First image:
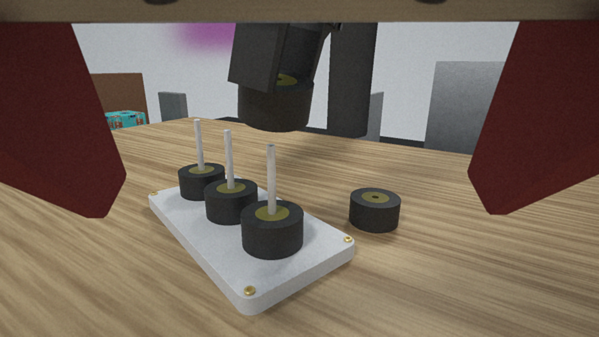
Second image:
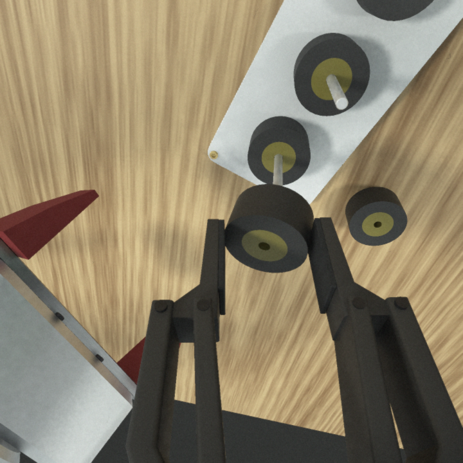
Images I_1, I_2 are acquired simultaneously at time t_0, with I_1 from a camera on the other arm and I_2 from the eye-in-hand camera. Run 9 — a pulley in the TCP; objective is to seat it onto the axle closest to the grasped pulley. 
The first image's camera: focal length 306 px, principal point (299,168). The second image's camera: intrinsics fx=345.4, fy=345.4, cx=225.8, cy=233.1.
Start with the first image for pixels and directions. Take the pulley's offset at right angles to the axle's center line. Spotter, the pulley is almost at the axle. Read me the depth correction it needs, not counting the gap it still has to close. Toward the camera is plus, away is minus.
-2.6 mm

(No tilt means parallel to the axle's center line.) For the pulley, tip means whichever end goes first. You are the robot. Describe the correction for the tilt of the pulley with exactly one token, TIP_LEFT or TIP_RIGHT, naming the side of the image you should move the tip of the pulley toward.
TIP_RIGHT

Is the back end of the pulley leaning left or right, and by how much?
Right, 5.6°

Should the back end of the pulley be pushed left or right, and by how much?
Left, 5.6°

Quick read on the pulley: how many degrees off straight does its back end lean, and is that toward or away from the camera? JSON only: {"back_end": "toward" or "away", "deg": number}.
{"back_end": "toward", "deg": 13.3}

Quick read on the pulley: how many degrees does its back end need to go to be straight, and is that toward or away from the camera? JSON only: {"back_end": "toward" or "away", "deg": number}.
{"back_end": "away", "deg": 13.3}

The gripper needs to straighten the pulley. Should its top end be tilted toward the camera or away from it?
away

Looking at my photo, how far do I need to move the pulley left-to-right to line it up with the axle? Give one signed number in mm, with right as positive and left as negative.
-1.8 mm
